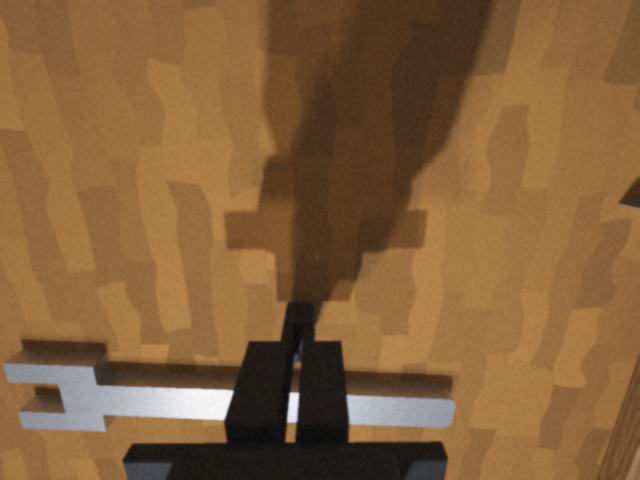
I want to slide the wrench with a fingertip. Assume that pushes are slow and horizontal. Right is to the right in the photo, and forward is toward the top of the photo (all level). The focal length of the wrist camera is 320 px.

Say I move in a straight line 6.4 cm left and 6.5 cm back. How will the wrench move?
It slides along with almost no turn.

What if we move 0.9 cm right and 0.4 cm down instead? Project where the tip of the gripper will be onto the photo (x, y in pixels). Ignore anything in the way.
(318, 316)

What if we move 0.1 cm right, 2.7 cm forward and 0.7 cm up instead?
(301, 279)
